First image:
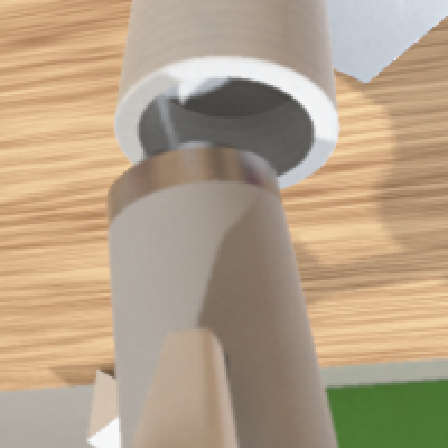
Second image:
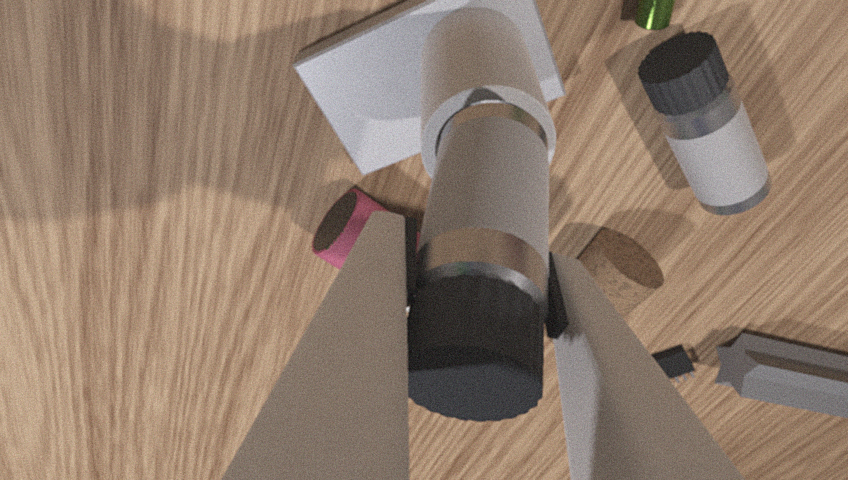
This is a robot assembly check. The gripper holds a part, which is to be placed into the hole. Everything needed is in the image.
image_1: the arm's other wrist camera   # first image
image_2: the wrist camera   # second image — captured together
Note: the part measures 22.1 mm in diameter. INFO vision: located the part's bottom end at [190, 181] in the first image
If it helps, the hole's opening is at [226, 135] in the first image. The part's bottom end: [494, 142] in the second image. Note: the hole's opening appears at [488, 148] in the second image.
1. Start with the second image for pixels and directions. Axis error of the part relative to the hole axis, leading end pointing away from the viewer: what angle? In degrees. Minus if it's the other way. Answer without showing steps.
-4

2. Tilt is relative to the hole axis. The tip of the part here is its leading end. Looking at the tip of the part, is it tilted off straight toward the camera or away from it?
Toward

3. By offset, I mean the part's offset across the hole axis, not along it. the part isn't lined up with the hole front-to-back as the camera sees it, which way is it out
forward, toward the camera

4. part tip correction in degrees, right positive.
-10

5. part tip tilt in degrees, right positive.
10

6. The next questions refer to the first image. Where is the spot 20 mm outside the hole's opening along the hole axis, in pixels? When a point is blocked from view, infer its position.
[222, 274]

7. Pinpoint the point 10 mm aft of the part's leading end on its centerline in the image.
[200, 252]

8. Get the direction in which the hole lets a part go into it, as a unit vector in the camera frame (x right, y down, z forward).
[0.02, -0.70, 0.71]

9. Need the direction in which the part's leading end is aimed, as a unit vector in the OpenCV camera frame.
[-0.15, -0.74, 0.66]

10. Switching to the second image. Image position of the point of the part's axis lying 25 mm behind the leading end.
[485, 227]

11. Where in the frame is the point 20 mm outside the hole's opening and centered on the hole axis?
[497, 203]

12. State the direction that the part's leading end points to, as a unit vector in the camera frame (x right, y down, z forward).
[0.15, -0.72, 0.68]

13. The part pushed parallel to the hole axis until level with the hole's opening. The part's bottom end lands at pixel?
[491, 128]

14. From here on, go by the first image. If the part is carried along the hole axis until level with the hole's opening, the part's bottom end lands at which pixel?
[192, 145]

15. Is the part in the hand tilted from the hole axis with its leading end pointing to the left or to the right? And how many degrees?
10° left

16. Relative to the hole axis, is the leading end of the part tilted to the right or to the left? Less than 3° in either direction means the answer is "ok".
left
